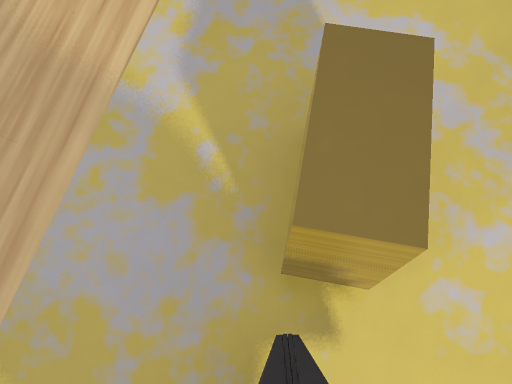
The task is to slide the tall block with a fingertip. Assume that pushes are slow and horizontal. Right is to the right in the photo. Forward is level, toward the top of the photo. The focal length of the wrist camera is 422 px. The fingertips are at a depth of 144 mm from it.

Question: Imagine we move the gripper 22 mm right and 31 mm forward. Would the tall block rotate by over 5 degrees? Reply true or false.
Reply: true

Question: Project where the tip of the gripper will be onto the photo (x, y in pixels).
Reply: (342, 251)

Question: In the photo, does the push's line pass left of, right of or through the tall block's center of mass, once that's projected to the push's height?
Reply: Right of it
